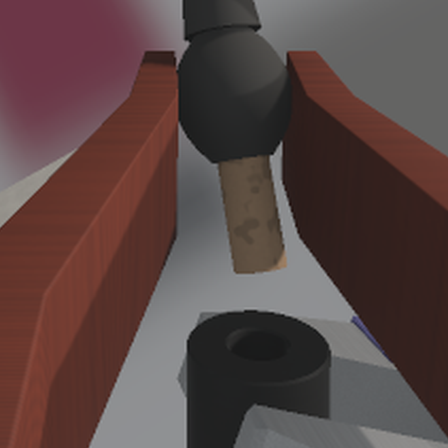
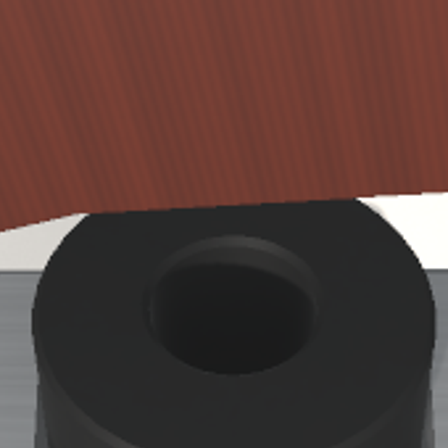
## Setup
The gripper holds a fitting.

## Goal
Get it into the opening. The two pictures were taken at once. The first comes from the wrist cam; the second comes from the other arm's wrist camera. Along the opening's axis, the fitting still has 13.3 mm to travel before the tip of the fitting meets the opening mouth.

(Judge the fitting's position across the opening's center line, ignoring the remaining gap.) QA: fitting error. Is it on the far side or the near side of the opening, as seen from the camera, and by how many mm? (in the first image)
Near side, 3.0 mm
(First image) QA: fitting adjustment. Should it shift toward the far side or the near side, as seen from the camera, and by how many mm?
Far side, 3.0 mm
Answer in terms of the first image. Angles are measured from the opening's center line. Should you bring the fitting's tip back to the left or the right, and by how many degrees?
The left, 10°
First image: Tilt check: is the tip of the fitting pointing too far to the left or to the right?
right
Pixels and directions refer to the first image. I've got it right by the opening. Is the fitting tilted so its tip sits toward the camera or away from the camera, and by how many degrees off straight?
Tip toward the camera, 18°
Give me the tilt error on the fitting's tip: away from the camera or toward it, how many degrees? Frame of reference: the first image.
Toward the camera, 18°
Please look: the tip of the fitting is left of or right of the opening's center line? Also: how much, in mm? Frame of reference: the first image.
Right, 0.3 mm
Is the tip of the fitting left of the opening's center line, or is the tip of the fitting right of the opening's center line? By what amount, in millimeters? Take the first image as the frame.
Right, 0.3 mm
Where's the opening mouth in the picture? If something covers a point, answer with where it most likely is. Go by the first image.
(258, 343)
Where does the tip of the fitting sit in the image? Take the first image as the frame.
(260, 269)
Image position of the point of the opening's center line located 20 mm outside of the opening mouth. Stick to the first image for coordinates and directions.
(259, 219)
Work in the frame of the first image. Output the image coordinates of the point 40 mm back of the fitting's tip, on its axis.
(219, 15)
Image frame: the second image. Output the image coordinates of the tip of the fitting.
(173, 118)
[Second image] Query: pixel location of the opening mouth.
(233, 303)
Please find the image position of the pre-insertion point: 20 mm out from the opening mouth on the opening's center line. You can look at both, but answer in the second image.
(231, 25)
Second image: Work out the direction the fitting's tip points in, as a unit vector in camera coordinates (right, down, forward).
[-0.33, 0.72, 0.61]
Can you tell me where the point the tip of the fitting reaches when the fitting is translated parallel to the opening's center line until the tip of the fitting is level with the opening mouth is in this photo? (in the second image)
(180, 292)
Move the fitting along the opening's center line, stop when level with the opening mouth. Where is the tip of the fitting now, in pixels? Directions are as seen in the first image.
(259, 353)
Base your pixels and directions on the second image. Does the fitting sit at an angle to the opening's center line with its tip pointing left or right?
Left
